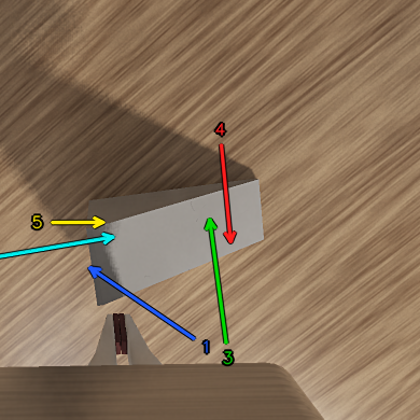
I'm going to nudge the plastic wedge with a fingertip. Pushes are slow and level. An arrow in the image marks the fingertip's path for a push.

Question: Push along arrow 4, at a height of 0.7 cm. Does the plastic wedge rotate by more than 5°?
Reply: Yes.
